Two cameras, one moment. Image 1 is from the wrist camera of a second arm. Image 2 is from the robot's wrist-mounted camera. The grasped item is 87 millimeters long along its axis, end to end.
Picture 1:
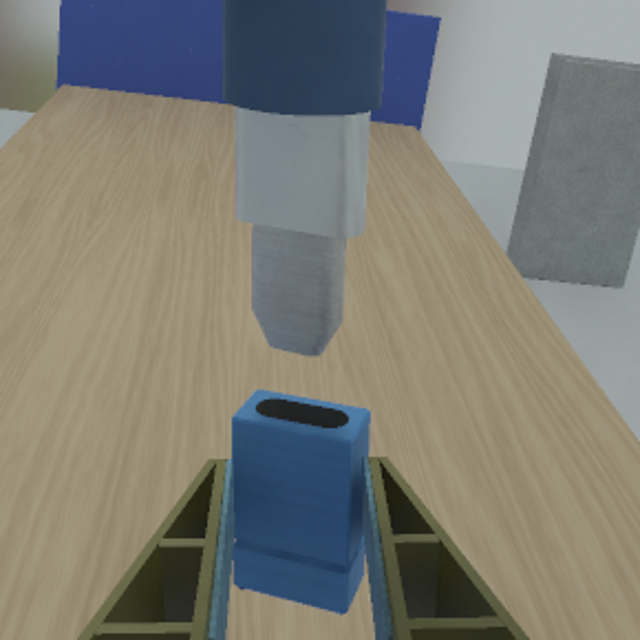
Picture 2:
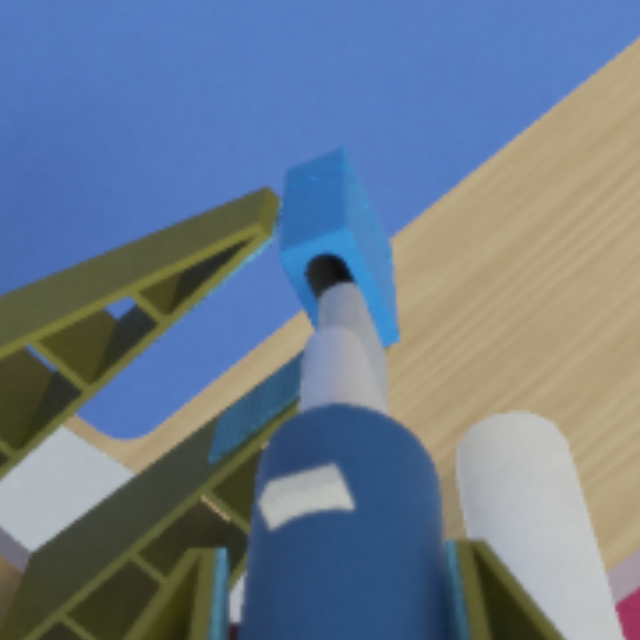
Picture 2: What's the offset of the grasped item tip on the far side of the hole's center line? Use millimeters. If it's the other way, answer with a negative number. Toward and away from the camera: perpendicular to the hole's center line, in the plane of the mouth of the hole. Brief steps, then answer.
Picture 2: tip at (354, 310), hole at (339, 299)
Picture 1: tip at (295, 347), hole at (301, 412)
Let g be the gap along the axis, d the offset away from picture 2's camera, and s the offset to the right in picture 2
s ≈ 2.1 mm
In picture 2 it looks 1.7 mm out along the axis: 0.46 g + 0.89 d - 0.01 s = 1.7
In picture 1 it looks 10.8 mm out along the axis: 0.88 g - 0.32 d + 0.36 s = 10.8
Solving: g = 10.2 mm, d = -3.3 mm
=> -3.3

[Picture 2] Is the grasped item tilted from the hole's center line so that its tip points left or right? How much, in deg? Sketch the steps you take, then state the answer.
Tip at (354, 310)
50 mm back along its center line: (348, 532)
If it were straight, that would be at (359, 519)
The difference has a component of 11.0 px left
At about 8.79 px/mm, that's 11.0 / 8.79 = 1.3 mm
Its back end leans asin(1.3 / 50) = 1° that way, so its tip points right
=> 1° right

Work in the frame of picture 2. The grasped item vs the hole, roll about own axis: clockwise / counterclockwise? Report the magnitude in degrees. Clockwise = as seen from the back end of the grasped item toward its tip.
5° clockwise

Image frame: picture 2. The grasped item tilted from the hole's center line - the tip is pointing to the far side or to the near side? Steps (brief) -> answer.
Tip at (354, 310)
50 mm back along its center line: (348, 532)
If it were straight, that would be at (359, 519)
The difference has a component of 12.7 px to the far side
At about 7.32 px/mm, that's 12.7 / 7.32 = 1.7 mm
Its back end leans asin(1.7 / 50) = 2° that way, so its tip points to the near side
=> near side
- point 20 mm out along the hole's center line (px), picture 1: (303, 302)
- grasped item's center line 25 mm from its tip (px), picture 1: (299, 207)
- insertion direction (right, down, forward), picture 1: [-0.01, 0.96, 0.29]
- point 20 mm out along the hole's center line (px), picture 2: (340, 365)
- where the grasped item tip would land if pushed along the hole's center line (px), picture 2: (353, 278)
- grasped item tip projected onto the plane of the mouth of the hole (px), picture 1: (295, 401)

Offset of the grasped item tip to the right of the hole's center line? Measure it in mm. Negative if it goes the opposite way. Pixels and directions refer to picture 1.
-1.1

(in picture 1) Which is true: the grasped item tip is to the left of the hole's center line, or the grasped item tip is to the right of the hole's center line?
left
